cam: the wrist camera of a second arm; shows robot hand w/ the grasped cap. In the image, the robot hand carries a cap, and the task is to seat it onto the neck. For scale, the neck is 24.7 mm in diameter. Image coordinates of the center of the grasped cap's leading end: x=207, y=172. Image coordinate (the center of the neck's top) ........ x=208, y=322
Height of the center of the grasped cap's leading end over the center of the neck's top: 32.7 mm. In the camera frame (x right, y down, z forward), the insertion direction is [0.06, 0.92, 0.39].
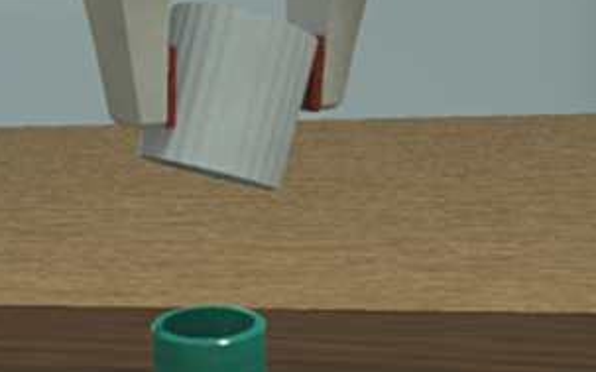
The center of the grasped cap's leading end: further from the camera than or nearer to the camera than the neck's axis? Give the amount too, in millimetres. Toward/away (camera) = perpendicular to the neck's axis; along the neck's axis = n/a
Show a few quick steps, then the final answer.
Lower end at x=207, y=172, neck at x=208, y=322
Gap along the axis ≈ 32.7 mm
Pushed straight on, it lands at x=211, y=323
Its miss has a component of 1.4 px nearer to the camera
Scale that way ≈ 1.55 px/mm
Offset = 1.4 / 1.55 = 0.9 mm
Final answer: 0.9 mm nearer
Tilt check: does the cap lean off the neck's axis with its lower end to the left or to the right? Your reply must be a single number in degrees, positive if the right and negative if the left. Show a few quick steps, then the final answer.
Lower end at x=207, y=172
20 mm back along its center line: x=232, y=74
If it were straight, that would be at x=204, y=71
The difference has a component of 27.8 px to the right
At about 5.03 px/mm, that's 27.8 / 5.03 = 5.5 mm
Its top leans asin(5.5 / 20) = 16° that way, so its lower end points to the left
Final answer: -16
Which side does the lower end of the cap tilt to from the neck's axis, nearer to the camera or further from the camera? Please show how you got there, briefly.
If it were straight, the cap would be seen about 78° from end-on
It's seen about 93° from end-on
Its top leans 93 - 78 = 15° further from the camera, so its lower end points nearer to the camera
Final answer: Nearer
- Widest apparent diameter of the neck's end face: 109 px
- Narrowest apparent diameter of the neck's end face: 37 px
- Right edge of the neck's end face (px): x=263, y=320
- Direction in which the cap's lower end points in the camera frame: [-0.24, 0.96, 0.16]
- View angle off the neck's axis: 70 degrees
